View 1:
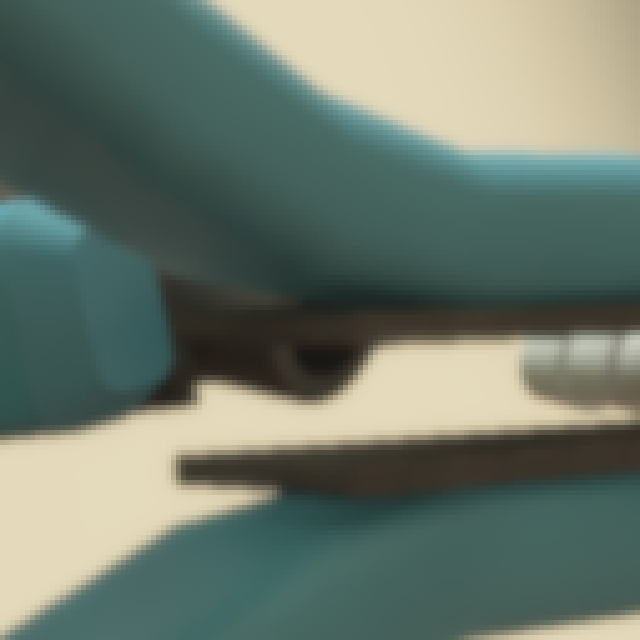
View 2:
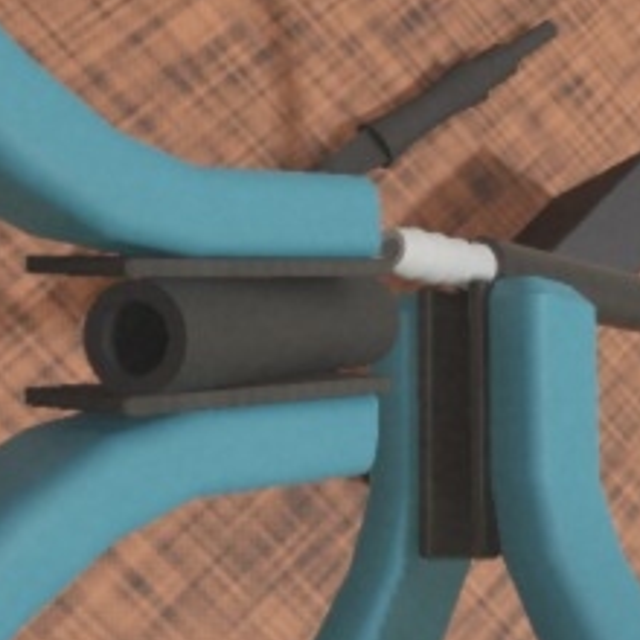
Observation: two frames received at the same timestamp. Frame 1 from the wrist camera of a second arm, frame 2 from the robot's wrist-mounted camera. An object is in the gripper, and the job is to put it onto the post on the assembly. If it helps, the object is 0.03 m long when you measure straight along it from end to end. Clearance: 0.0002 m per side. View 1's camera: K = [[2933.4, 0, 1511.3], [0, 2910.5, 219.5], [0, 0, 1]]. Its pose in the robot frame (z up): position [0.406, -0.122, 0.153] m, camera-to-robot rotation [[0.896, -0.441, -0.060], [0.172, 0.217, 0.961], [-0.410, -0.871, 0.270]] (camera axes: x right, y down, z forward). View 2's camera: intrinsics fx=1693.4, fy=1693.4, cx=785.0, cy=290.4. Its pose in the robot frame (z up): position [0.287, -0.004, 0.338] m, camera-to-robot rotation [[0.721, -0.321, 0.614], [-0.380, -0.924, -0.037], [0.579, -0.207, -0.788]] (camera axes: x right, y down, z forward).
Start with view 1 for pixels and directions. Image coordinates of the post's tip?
(547, 364)
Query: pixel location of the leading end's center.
(329, 326)
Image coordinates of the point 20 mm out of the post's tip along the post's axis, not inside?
(263, 355)
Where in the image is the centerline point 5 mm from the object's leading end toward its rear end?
(244, 307)
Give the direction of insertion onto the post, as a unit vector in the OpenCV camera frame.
[0.88, 0.00, -0.47]
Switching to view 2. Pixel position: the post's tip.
(389, 248)
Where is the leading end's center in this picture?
(359, 319)
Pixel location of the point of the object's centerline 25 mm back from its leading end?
(177, 334)
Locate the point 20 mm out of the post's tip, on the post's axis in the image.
(222, 211)
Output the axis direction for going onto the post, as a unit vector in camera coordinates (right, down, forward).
[0.42, 0.12, 0.90]
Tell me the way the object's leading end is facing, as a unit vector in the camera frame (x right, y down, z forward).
[0.25, -0.02, 0.97]
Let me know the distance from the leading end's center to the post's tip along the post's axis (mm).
7 mm
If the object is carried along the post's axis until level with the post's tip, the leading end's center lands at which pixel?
(409, 327)
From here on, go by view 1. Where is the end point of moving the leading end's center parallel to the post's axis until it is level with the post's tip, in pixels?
(429, 329)
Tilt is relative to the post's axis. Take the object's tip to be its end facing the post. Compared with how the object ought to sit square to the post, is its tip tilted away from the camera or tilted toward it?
Away from the camera
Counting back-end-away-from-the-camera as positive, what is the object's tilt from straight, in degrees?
-10 degrees
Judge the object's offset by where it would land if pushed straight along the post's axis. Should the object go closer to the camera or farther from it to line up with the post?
Farther
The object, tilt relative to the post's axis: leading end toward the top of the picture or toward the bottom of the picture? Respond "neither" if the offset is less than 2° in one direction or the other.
down
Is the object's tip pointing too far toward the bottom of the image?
Yes
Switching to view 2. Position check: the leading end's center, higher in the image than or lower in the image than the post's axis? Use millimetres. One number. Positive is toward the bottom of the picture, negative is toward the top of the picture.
+6
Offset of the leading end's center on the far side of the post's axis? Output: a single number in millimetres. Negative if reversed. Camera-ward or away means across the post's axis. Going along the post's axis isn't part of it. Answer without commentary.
-4
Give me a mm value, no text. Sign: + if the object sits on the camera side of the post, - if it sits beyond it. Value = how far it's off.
4
